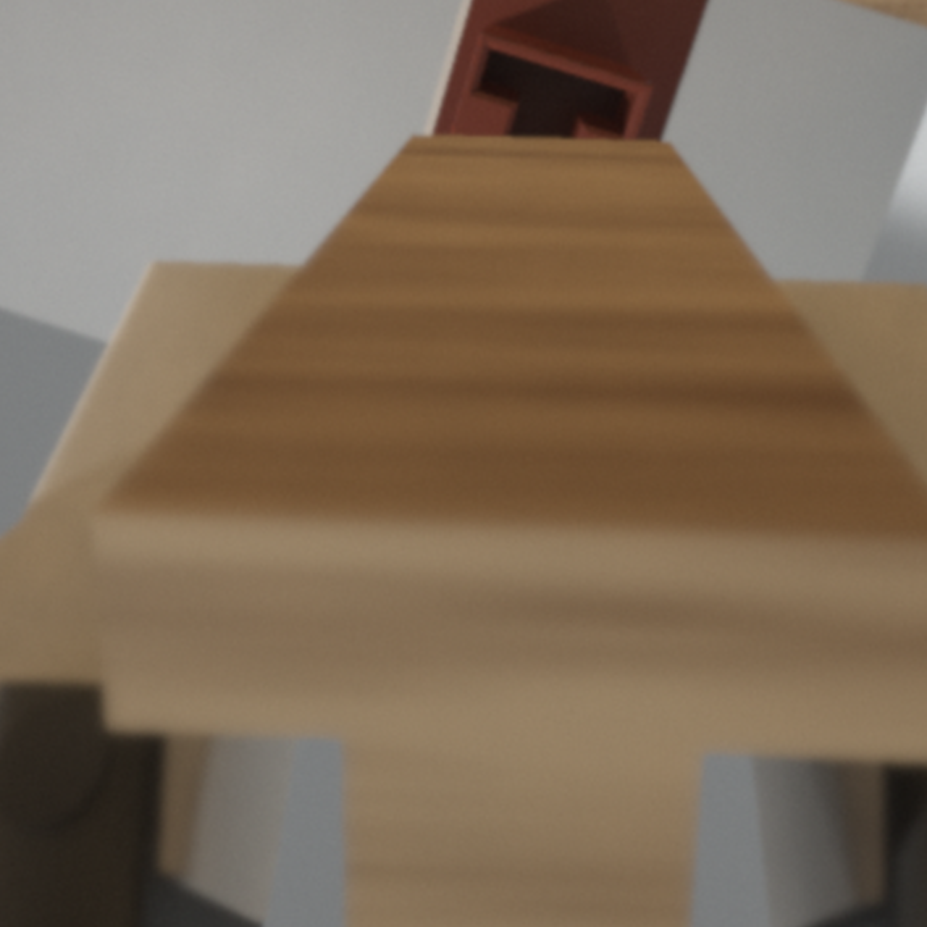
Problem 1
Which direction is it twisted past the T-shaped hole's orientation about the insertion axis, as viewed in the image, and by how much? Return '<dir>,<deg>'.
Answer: counterclockwise,16

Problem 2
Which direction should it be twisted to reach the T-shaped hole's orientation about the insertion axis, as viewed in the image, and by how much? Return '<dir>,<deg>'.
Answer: clockwise,16

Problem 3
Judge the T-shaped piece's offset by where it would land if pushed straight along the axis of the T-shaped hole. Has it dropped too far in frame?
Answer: Yes

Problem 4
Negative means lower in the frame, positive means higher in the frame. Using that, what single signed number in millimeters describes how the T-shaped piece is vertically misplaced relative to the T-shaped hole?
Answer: -2.1 mm

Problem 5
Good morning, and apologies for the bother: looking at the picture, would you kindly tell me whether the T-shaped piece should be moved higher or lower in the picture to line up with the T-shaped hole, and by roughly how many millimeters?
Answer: Higher, by 2.1 mm
